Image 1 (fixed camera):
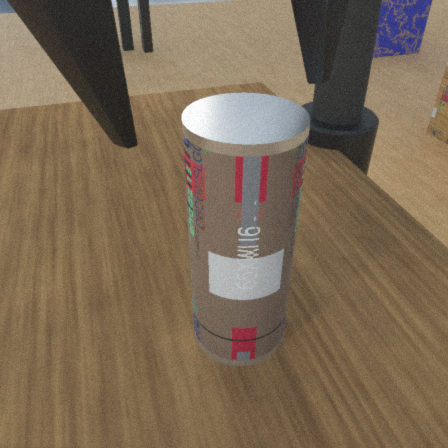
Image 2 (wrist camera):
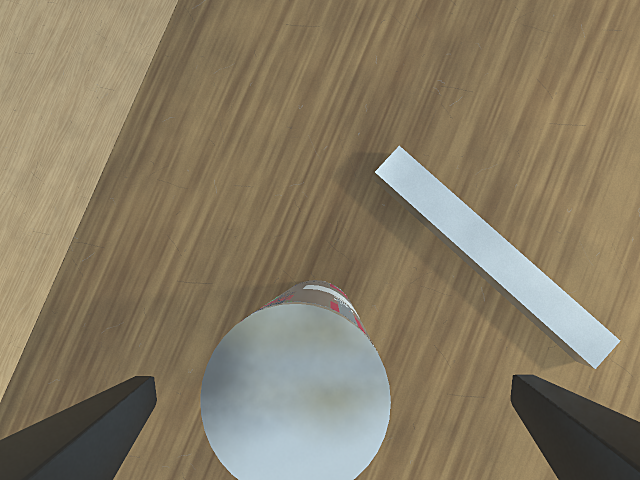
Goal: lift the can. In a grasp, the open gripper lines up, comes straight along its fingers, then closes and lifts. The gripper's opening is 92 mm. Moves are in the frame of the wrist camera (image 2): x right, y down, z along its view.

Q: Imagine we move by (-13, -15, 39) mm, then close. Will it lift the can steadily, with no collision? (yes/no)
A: yes

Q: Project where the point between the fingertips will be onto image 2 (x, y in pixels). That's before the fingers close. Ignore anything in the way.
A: (291, 303)
